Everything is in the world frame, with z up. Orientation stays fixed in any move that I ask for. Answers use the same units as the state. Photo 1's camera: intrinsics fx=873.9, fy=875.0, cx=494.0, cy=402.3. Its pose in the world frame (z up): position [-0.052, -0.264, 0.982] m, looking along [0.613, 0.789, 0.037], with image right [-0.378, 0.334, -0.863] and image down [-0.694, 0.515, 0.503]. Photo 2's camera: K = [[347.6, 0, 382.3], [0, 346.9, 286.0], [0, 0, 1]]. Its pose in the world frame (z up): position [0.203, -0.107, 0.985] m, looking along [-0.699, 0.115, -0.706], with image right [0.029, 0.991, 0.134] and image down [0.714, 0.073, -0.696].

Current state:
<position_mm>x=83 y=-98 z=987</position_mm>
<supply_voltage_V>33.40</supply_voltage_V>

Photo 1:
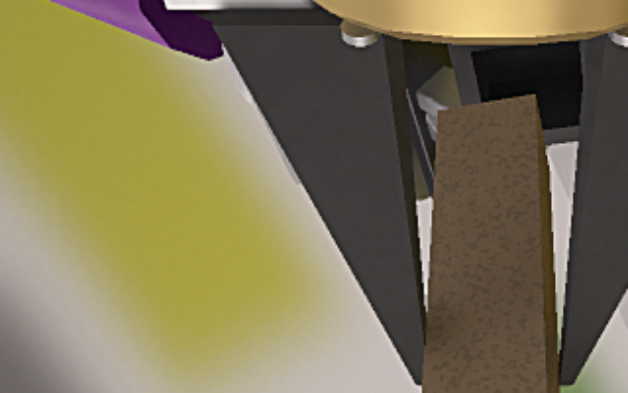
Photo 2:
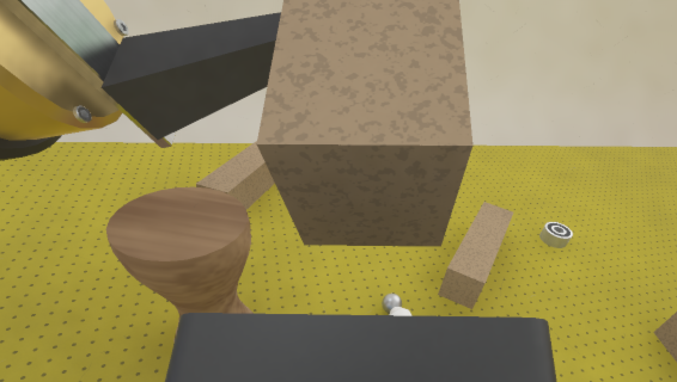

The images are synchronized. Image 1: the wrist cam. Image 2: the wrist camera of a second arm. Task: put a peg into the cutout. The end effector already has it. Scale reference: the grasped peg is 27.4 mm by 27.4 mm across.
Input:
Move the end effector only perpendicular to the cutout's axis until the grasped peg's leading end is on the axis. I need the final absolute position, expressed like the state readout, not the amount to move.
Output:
x=79 y=-96 z=977
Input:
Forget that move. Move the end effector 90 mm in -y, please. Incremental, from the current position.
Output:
x=0 y=-90 z=0
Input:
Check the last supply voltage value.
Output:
33.40 V
